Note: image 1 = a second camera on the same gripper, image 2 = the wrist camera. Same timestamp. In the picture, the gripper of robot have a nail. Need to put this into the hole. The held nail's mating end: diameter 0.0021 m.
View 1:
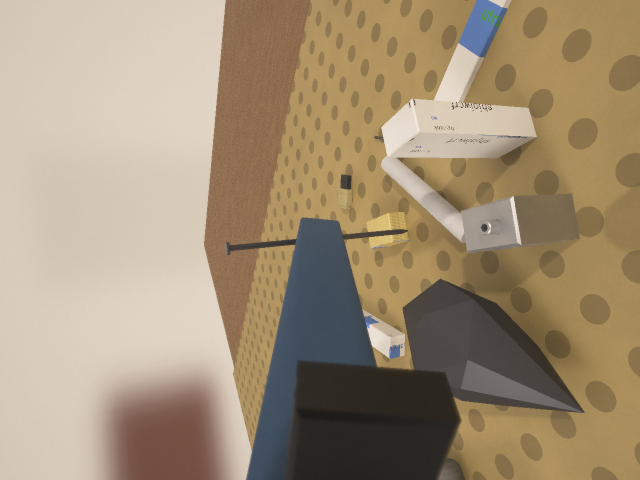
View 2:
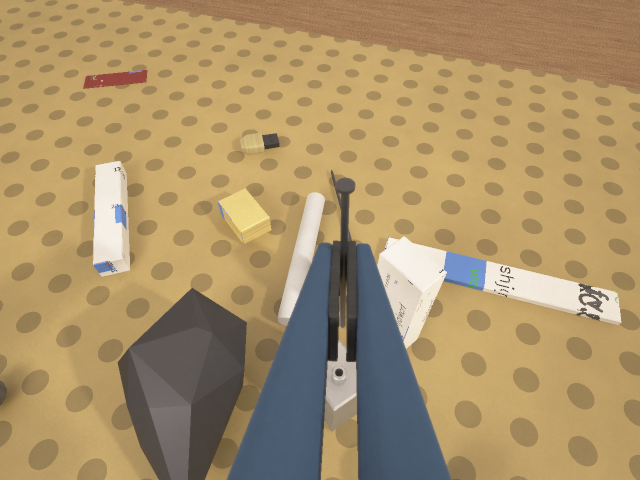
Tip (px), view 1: [408, 230]
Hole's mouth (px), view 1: [484, 227]
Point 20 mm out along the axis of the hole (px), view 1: [447, 230]
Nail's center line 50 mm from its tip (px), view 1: [290, 242]
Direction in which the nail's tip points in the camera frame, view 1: [0.92, -0.09, 0.38]
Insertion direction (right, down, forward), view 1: [0.91, -0.07, 0.41]
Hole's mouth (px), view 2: [339, 372]
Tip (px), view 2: [342, 328]
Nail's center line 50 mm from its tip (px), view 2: [344, 244]
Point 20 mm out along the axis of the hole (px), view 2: [341, 354]
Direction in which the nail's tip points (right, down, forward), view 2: [0.03, 0.62, 0.79]
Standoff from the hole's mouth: 3.8 cm
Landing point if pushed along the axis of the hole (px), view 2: [338, 365]
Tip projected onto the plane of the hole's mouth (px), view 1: [479, 225]
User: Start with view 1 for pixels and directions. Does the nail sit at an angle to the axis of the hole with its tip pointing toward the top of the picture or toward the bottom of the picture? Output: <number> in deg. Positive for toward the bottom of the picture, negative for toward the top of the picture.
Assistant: -1
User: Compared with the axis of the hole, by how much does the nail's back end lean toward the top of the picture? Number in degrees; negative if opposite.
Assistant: -1
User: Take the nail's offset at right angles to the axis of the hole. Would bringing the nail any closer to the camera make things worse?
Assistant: No
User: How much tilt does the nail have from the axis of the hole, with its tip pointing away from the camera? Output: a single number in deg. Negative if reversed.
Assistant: -2
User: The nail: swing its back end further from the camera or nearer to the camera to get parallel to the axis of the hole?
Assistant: Nearer
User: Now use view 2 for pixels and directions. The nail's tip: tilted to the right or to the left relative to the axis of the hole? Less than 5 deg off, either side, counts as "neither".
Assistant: neither
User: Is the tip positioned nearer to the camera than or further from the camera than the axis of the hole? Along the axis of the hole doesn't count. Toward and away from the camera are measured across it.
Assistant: Further
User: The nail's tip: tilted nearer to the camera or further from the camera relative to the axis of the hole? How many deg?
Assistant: Nearer, 1 deg
